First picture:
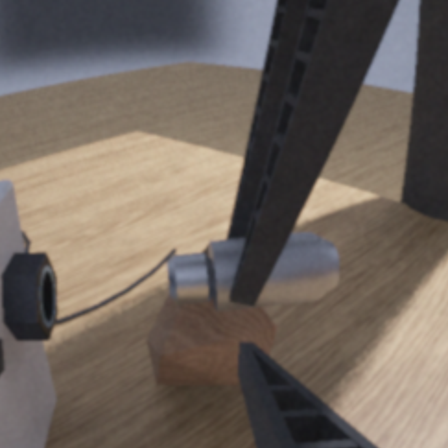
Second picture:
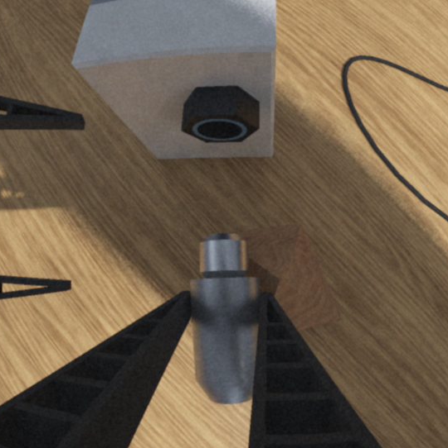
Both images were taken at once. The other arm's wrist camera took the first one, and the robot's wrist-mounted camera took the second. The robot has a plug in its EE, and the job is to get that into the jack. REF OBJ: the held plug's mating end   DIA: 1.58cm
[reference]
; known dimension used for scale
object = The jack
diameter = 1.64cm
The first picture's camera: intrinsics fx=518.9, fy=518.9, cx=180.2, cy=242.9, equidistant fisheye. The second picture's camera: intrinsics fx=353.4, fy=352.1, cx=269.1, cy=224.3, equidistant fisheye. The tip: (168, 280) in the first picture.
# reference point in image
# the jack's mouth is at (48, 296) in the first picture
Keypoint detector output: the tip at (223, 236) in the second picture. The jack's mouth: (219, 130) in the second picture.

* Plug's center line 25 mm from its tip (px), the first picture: (247, 273)
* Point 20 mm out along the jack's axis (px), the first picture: (109, 295)
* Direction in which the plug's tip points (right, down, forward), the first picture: [-1.00, 0.09, -0.02]
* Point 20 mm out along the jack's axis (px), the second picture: (217, 183)
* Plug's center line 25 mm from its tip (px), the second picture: (226, 313)
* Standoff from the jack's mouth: 38 mm
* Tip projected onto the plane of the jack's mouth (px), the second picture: (226, 126)
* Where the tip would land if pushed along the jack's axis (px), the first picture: (48, 283)

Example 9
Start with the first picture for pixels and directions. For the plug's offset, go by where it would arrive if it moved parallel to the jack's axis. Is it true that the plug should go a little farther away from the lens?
No

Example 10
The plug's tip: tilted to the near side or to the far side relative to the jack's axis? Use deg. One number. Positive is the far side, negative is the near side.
-1

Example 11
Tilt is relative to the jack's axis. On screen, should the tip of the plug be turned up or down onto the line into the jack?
up

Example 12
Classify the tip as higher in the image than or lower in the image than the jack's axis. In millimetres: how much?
Higher, 4 mm

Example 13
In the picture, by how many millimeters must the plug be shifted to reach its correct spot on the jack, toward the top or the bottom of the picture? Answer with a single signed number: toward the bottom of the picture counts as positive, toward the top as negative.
+4 mm
